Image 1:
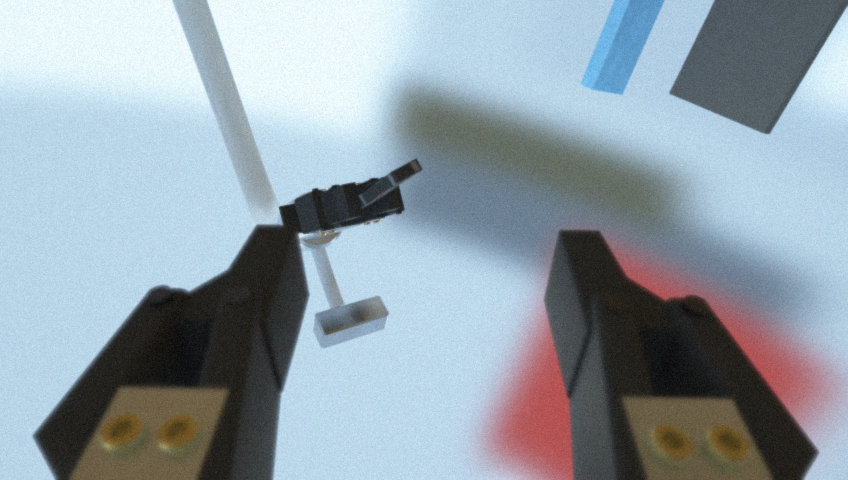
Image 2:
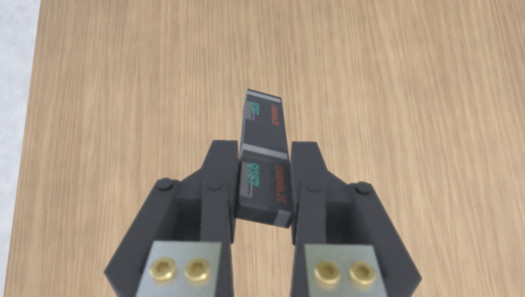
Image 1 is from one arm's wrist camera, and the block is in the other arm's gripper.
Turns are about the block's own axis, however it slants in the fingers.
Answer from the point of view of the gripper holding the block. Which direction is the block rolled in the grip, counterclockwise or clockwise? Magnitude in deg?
16 degrees clockwise
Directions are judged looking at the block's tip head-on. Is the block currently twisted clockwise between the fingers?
No
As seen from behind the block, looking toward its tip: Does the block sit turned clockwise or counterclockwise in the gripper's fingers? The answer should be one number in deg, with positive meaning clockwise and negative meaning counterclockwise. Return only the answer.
16
